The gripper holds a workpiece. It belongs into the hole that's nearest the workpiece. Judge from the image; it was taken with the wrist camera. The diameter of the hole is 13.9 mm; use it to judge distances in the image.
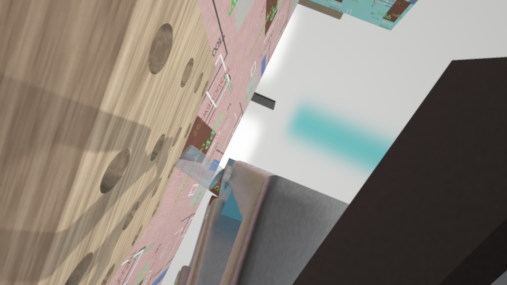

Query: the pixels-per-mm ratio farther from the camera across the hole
0.5

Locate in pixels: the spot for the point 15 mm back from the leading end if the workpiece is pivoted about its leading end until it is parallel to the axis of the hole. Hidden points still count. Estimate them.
(210, 165)

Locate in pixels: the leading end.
(181, 154)

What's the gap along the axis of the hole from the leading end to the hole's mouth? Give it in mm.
11 mm

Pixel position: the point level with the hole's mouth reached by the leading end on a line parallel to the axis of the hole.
(161, 146)

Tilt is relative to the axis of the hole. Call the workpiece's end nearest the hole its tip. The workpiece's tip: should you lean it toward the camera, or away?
away

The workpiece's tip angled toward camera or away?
toward

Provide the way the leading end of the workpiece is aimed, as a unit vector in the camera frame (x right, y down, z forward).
[-0.75, -0.61, -0.25]

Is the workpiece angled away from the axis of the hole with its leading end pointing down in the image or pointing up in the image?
up

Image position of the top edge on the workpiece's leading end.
(189, 145)

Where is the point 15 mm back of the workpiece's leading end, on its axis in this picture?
(206, 172)

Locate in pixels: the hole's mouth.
(158, 147)

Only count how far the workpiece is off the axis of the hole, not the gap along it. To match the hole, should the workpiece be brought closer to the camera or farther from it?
Closer

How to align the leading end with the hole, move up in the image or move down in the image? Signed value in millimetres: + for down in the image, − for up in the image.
1

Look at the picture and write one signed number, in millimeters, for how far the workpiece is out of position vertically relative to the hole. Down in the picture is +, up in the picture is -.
-1 mm

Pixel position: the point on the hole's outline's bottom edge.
(151, 161)

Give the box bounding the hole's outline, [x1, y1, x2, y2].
[150, 133, 165, 161]
